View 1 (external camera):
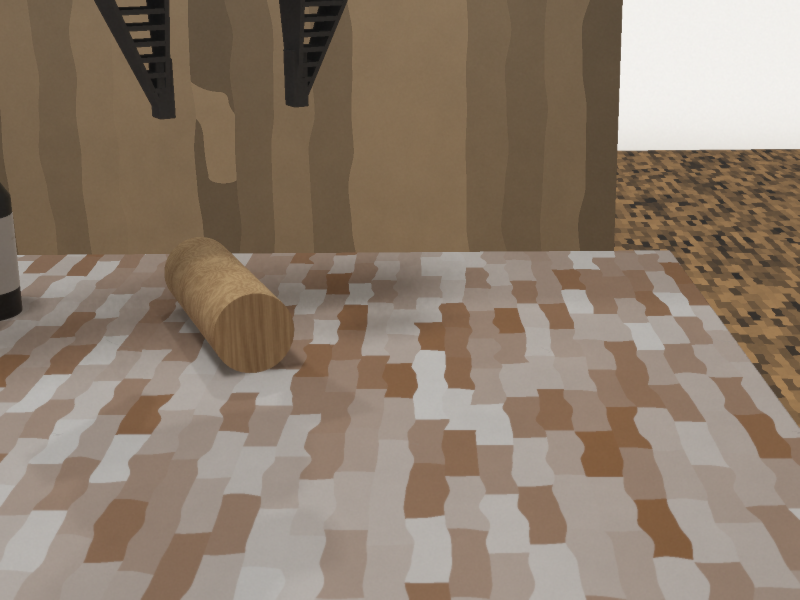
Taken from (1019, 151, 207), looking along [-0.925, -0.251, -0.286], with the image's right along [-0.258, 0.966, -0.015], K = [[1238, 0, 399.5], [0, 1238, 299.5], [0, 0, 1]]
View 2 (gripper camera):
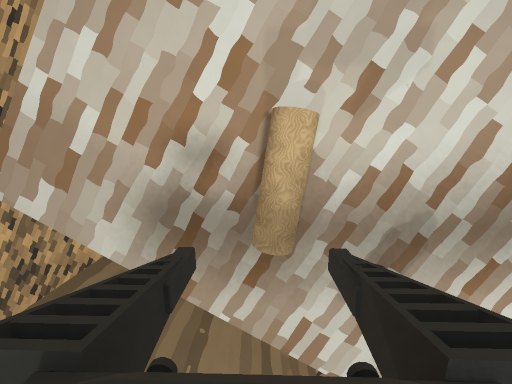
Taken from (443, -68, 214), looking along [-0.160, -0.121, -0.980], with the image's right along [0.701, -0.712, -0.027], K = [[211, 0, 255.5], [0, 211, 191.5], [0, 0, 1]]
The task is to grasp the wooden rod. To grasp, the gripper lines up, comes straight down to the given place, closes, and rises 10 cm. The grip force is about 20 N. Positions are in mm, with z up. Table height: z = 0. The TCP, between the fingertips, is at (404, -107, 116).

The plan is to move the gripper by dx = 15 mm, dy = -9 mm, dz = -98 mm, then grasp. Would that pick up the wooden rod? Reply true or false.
true

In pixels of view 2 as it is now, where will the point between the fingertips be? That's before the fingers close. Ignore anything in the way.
(279, 202)

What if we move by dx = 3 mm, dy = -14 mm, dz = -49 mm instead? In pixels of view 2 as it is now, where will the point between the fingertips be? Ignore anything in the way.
(277, 234)

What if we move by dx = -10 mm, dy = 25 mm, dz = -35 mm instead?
(223, 217)

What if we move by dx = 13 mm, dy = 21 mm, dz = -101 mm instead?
(255, 181)

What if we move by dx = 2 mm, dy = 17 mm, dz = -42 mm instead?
(246, 210)
